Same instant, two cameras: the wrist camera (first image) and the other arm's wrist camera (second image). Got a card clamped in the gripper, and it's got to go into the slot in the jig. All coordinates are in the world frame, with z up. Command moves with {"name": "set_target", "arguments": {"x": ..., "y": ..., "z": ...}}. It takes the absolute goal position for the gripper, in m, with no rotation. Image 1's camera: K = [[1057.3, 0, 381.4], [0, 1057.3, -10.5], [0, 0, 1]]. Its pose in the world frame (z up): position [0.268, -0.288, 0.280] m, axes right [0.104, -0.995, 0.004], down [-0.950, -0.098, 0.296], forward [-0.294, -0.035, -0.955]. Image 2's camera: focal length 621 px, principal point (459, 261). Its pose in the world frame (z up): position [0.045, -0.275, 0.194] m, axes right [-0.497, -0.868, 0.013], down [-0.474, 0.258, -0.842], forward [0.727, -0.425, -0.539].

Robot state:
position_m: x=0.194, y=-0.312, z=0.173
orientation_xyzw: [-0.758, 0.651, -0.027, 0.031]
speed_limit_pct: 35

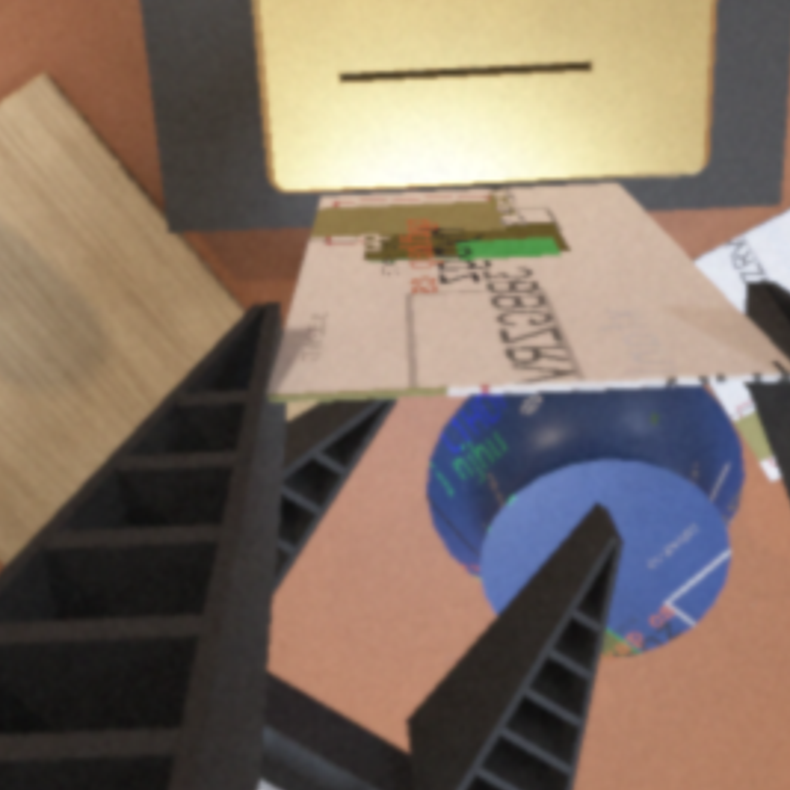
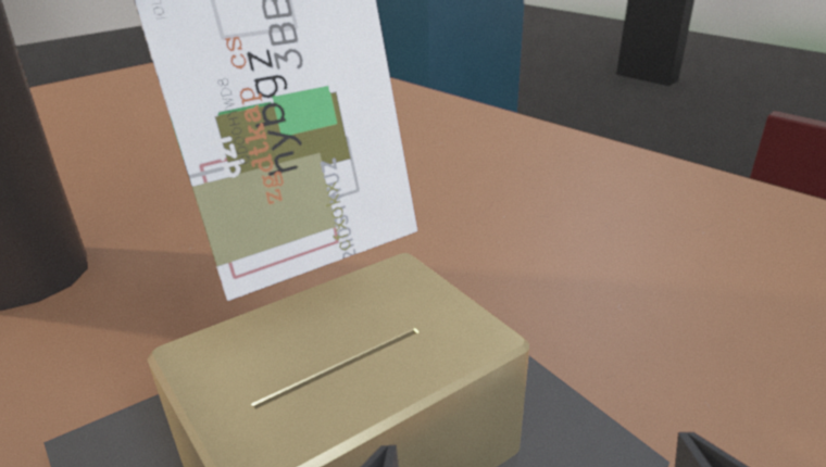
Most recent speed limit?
35%
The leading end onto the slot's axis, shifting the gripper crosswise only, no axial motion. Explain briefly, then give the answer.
Now at x=0.194, y=-0.312, z=0.173
Move by x=0.007, y=-0.002, z=0.000
x: 0.194 + 0.007 = 0.201
y: -0.312 - 0.002 = -0.314
z: 0.173 + 0.000 = 0.173
Final answer: {"name": "set_target", "arguments": {"x": 0.201, "y": -0.314, "z": 0.173}}
